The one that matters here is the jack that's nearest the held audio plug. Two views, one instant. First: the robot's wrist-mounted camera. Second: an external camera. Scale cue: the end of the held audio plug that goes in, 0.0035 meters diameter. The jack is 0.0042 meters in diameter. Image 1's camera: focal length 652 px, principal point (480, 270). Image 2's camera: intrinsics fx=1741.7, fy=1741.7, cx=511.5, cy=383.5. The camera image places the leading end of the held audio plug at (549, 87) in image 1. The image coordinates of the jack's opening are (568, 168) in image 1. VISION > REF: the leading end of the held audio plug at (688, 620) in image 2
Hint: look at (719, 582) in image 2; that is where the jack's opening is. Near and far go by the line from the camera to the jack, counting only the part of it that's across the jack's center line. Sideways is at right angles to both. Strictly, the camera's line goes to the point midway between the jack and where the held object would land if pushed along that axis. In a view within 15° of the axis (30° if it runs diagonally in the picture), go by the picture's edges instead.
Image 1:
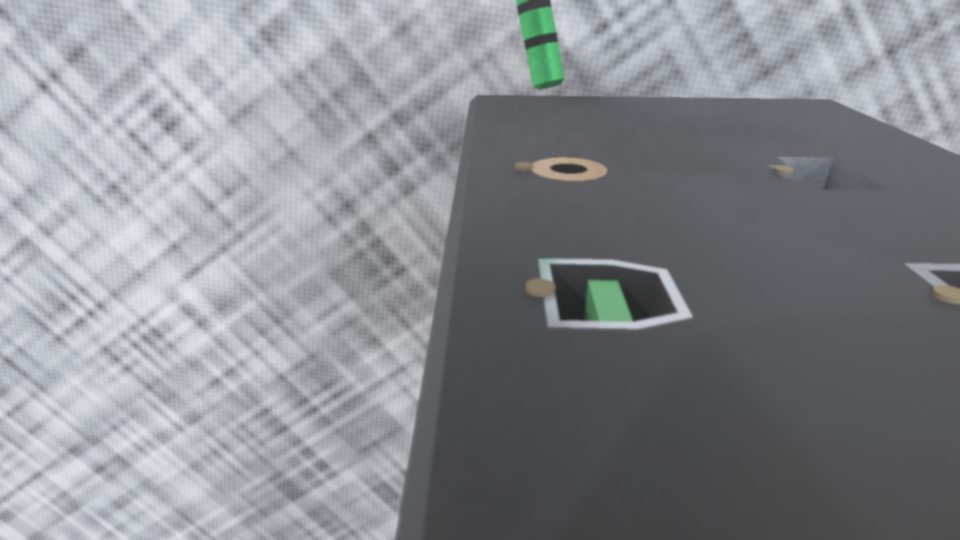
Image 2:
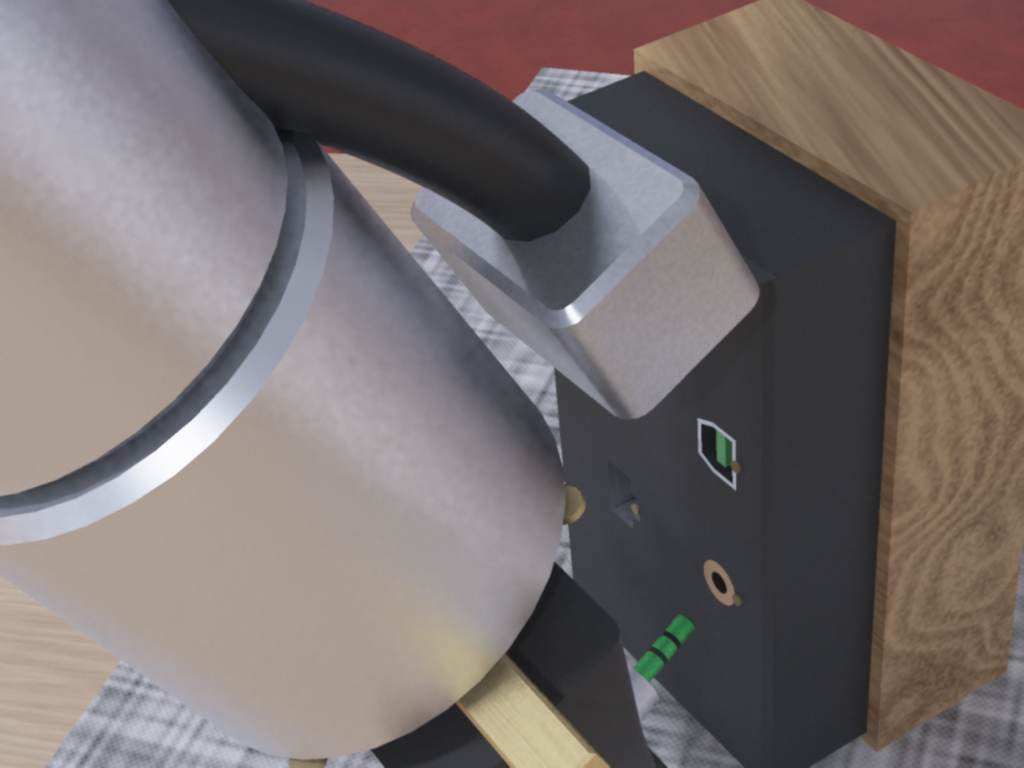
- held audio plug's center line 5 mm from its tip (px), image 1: (540, 38)
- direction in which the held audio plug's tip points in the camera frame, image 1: [0.22, 0.96, 0.19]
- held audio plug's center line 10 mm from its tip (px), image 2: (650, 664)
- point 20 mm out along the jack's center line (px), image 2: (621, 636)
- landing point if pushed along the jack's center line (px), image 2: (728, 597)
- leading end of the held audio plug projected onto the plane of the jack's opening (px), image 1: (545, 164)
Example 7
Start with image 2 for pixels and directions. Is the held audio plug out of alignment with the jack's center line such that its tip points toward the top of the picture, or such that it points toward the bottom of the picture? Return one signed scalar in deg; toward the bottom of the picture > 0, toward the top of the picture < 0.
-19
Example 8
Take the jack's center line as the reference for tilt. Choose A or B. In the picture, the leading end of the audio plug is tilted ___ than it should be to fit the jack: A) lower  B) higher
B
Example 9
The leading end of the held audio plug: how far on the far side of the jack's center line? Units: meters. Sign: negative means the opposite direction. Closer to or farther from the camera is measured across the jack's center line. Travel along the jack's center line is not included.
-0.0002
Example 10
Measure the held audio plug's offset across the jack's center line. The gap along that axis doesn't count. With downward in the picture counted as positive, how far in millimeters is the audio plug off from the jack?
+2.9 mm
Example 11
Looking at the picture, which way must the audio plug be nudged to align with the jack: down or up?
Up
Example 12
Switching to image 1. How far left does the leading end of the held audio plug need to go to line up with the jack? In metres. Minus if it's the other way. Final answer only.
-0.0025
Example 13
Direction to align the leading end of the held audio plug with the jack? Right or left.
right
